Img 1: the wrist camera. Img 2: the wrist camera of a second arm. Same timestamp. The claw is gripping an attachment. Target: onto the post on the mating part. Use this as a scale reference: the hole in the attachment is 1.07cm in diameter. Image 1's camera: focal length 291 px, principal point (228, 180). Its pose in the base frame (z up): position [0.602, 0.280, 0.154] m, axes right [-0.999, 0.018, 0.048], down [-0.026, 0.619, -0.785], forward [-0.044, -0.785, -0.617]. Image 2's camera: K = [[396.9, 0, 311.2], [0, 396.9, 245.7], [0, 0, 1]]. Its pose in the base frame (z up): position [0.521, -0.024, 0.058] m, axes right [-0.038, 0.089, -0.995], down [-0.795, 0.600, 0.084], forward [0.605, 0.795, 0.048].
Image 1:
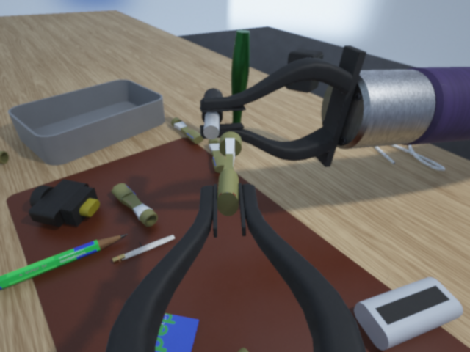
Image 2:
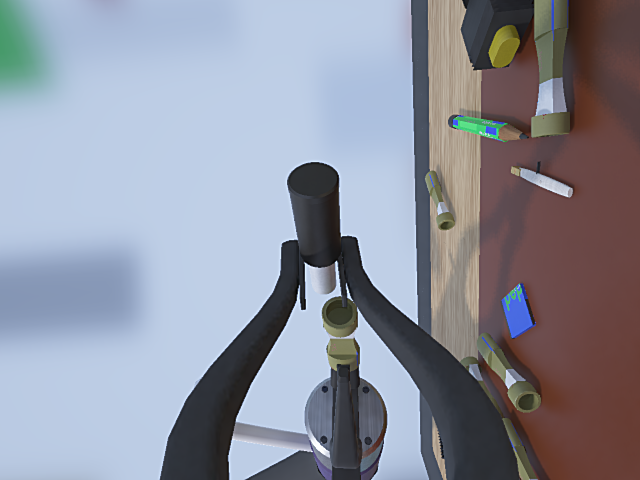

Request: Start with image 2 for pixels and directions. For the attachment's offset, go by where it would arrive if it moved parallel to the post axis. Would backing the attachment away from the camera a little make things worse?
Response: No
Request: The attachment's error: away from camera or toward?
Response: Toward the camera.
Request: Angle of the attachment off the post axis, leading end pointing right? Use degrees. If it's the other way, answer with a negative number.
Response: -1
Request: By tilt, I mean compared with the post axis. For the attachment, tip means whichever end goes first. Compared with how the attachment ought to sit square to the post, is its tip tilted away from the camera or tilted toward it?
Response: Toward it
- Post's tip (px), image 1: (211, 132)
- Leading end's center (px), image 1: (230, 141)
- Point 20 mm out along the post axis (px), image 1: (210, 148)
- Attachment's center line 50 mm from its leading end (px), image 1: (228, 191)
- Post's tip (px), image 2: (324, 284)
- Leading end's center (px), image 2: (339, 312)
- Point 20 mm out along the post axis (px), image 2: (326, 307)
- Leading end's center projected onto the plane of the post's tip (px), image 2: (339, 310)
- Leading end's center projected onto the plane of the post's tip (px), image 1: (230, 140)
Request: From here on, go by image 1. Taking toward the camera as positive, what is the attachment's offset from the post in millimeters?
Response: -5.5 mm
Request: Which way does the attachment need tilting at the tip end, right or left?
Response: Left
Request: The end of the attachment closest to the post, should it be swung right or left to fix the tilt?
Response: It should be swung left.
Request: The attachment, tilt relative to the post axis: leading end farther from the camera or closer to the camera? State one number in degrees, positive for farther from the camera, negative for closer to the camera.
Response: -1
